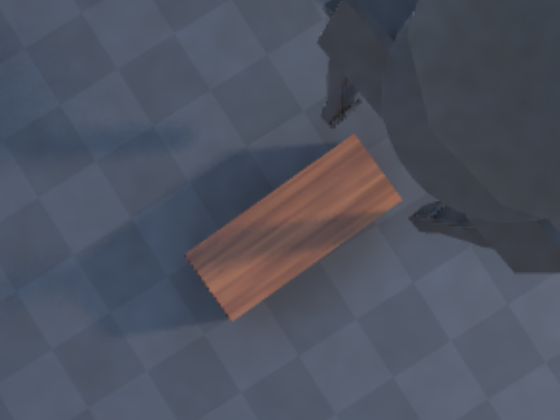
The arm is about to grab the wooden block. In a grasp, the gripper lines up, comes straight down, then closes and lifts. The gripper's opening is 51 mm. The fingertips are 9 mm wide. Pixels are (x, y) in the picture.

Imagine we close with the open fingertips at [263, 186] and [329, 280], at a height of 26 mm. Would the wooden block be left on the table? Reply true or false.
false
